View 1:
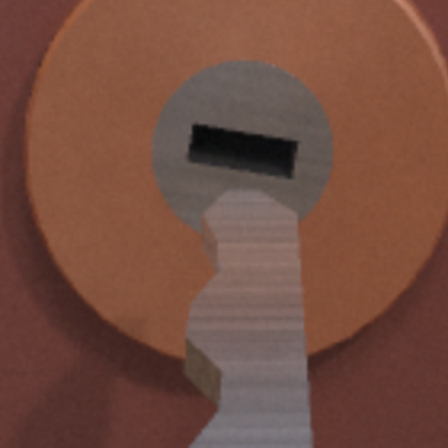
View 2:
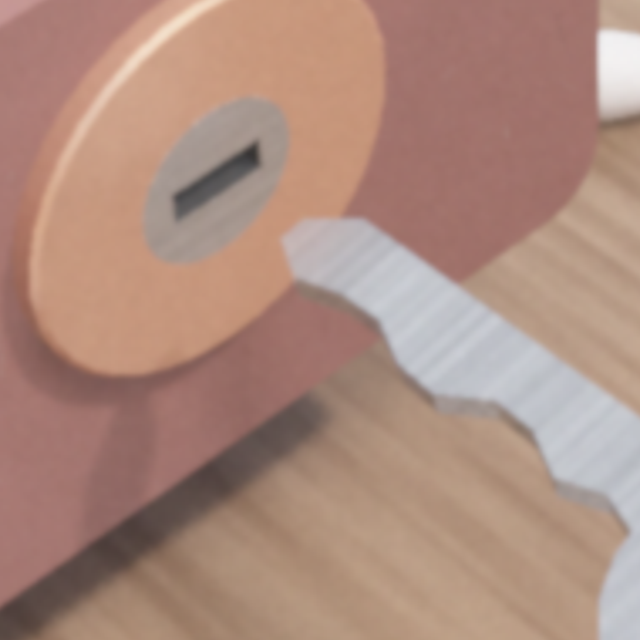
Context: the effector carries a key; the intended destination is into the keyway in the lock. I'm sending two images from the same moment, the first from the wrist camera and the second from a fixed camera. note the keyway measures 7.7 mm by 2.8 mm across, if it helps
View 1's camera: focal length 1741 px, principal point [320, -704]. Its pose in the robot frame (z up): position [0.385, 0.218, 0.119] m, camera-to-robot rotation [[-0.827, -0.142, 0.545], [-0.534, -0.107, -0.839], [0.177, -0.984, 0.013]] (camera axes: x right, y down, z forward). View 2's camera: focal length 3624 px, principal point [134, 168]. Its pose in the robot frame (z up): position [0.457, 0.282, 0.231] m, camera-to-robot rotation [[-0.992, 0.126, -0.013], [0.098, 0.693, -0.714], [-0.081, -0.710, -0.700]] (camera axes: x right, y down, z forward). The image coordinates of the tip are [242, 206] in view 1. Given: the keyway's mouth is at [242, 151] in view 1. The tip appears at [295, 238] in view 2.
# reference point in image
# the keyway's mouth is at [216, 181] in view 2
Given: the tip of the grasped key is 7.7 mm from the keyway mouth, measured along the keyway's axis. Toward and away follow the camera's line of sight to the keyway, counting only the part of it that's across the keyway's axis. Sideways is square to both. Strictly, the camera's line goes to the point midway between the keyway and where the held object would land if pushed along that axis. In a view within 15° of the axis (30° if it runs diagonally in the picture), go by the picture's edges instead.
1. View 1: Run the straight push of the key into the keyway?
No. Turn the key 9° clockwise, as seen from its tail end. Then push it straight in.
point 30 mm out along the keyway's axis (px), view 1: [232, 416]
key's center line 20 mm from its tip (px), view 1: [243, 392]
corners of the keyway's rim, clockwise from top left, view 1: [193, 122], [298, 140], [291, 179], [186, 161]
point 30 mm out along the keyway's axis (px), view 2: [531, 423]
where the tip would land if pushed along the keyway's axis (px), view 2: [218, 179]
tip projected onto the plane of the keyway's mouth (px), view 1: [244, 151]
